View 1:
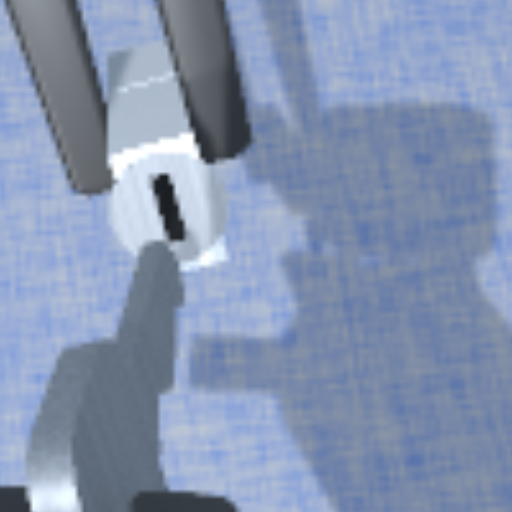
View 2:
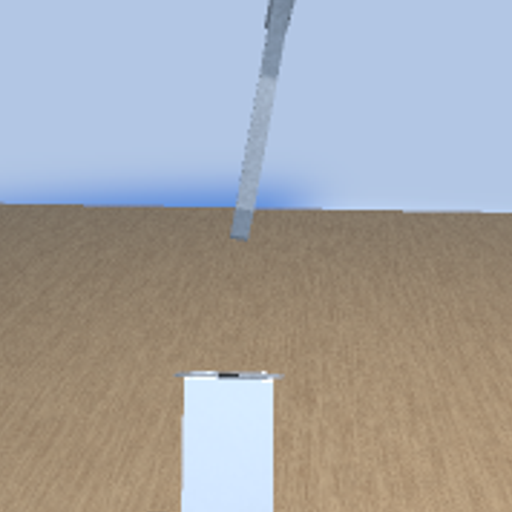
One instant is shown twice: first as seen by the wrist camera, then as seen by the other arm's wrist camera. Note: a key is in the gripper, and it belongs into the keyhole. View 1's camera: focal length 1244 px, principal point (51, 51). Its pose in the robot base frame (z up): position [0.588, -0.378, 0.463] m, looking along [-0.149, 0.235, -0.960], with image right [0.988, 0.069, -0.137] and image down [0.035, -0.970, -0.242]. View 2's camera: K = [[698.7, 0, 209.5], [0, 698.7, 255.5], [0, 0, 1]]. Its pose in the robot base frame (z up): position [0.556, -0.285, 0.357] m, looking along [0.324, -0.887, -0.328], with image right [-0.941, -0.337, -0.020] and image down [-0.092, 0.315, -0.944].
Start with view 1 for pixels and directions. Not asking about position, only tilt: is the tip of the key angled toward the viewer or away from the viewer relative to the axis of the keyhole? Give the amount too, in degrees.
3° toward
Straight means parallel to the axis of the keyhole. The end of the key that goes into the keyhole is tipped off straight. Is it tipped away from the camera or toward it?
toward
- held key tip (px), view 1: (168, 265)
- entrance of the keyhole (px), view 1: (168, 208)
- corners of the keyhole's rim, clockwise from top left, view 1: (149, 177), (169, 172), (188, 238), (168, 243)
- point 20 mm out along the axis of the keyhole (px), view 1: (178, 268)
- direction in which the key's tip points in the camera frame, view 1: [0.19, -0.26, 0.95]
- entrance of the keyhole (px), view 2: (228, 375)
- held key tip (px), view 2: (238, 238)
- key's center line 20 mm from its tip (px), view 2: (265, 93)
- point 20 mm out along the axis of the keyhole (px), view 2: (230, 219)
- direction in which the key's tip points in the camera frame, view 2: [-0.18, 0.97, -0.13]
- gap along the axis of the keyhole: 17.6 mm
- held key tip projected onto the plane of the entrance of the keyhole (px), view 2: (237, 375)
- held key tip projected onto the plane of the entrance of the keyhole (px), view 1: (160, 213)
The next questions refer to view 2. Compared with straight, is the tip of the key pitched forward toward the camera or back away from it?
The tip is pitched forward toward the camera.
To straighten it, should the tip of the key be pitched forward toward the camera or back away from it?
The tip should be pitched back away from the camera.
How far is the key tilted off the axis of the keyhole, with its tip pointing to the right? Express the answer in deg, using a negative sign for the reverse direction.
-9
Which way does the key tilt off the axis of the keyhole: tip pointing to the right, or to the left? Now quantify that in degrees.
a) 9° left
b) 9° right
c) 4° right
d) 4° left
a
